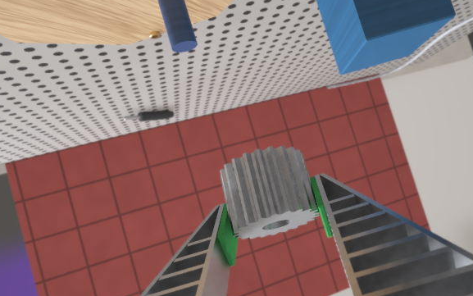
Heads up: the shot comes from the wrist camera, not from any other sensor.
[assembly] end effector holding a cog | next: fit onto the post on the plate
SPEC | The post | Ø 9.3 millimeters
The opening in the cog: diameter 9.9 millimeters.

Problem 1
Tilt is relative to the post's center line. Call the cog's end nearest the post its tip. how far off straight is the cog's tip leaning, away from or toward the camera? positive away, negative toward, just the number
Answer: +18°
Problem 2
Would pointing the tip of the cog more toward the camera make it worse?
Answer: No
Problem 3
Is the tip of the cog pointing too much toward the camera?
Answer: No
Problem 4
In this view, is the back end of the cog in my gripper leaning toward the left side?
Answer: Yes
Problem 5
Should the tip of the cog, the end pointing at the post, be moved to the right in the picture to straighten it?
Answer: No
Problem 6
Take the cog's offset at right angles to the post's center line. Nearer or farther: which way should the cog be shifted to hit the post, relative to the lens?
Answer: Farther
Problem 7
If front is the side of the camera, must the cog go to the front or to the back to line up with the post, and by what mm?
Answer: To the back, 2 mm.
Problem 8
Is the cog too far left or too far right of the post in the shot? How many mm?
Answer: Right, 14 mm
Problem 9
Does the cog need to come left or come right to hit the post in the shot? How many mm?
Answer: Left, 14 mm
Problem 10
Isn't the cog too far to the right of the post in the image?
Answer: Yes
